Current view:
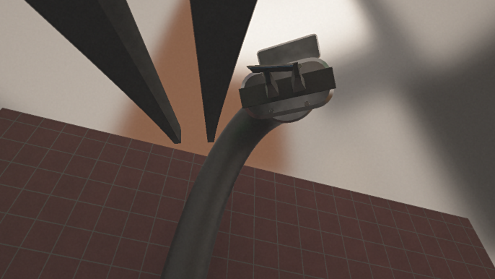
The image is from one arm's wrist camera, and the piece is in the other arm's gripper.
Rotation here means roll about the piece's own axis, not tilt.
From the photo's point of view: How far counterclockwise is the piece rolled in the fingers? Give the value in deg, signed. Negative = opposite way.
-11
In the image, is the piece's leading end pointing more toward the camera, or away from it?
toward
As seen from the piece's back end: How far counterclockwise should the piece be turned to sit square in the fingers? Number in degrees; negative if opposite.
-11
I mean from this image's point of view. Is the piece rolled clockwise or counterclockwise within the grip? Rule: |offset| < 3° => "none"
clockwise
